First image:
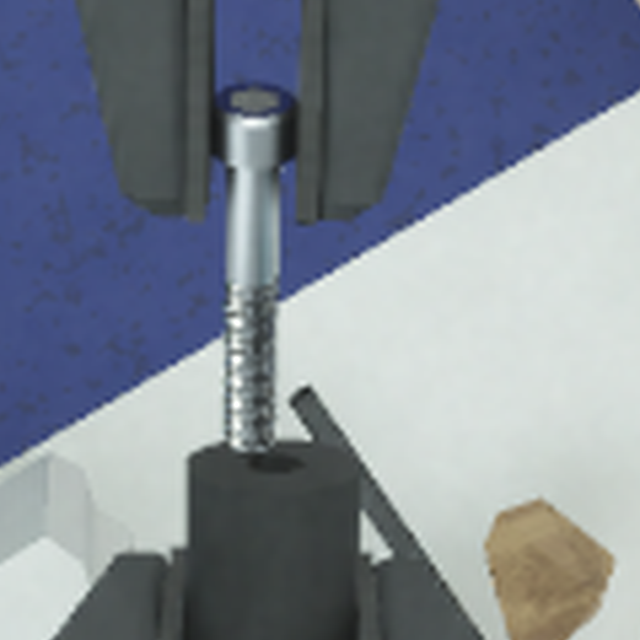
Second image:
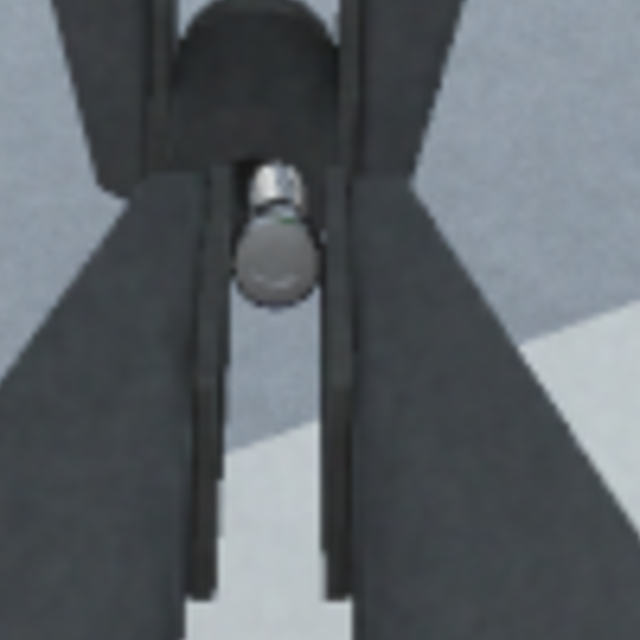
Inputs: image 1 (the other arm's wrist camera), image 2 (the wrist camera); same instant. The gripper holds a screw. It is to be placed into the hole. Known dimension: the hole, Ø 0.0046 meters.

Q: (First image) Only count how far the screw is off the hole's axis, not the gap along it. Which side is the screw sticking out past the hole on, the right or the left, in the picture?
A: left
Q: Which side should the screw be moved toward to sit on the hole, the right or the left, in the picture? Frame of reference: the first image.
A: right
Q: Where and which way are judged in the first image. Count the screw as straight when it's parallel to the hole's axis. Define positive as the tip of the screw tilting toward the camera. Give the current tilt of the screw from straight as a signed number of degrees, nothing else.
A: -17.4
